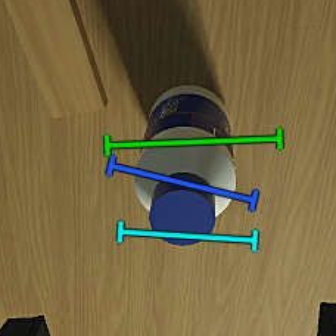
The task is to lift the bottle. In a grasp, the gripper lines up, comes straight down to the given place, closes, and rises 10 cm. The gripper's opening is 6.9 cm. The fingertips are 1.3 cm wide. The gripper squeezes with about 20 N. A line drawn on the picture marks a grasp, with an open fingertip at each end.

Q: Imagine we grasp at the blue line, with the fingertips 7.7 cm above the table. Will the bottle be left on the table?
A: No.
